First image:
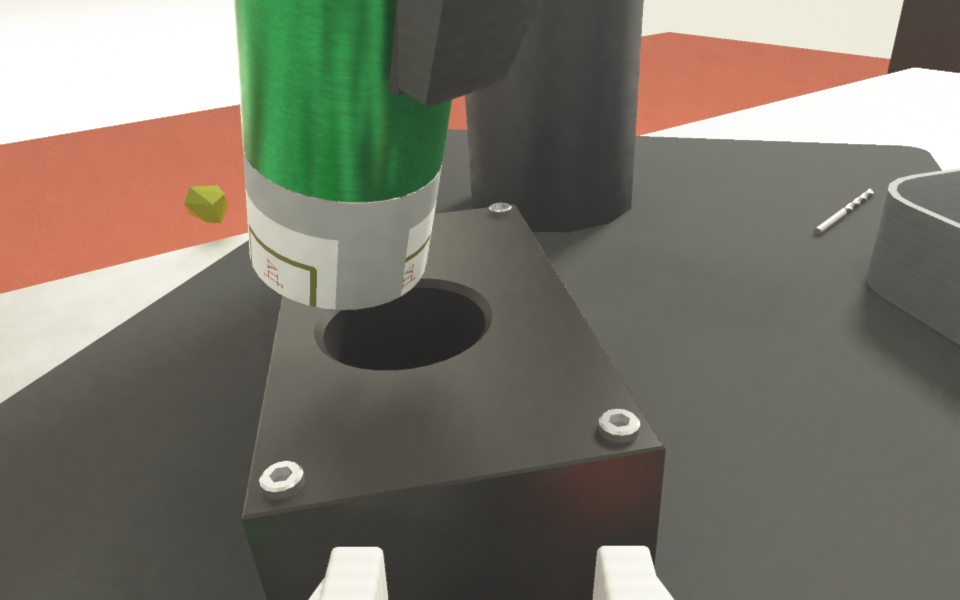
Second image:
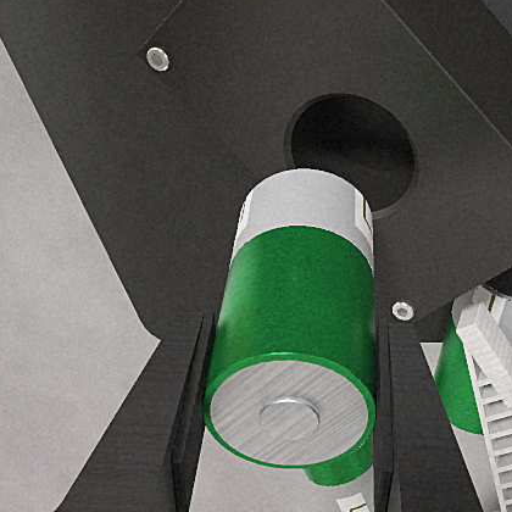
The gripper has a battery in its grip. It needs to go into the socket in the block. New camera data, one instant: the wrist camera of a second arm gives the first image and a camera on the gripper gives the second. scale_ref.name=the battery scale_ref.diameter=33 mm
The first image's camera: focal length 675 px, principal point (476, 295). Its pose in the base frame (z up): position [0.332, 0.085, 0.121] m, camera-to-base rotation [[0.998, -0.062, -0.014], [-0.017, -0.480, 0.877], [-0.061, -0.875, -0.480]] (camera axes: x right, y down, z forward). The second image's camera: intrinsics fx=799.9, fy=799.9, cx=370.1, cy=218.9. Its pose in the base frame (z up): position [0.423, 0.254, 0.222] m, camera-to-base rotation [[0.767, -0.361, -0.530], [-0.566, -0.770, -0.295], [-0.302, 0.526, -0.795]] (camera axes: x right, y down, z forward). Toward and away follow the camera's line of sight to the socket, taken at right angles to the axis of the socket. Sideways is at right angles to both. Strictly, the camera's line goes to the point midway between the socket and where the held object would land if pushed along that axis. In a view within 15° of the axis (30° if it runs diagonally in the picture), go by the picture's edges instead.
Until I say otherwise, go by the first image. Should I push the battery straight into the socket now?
Not yet. Tilt the battery's rear end 10° left and 15° farther from the camera, pivoting on its tip. Shift the battery 10.4 mm right and 2.6 mm farther from the camera. Then slide it straight in.
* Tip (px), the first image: (340, 251)
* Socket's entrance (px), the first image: (403, 319)
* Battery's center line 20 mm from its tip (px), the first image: (345, 161)
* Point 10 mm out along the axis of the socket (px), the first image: (398, 276)
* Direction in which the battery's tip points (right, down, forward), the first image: [-0.17, 0.74, 0.65]
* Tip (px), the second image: (306, 223)
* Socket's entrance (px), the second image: (349, 159)
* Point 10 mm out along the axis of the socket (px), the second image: (336, 178)
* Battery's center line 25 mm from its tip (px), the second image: (300, 289)
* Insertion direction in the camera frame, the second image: [0.30, -0.53, 0.80]
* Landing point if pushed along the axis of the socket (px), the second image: (331, 187)
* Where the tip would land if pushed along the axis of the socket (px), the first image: (354, 333)
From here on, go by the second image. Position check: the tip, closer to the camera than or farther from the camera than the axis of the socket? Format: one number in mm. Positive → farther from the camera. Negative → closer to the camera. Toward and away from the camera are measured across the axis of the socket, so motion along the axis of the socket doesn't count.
10.7
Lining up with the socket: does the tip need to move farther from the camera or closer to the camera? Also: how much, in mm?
10.7 mm closer
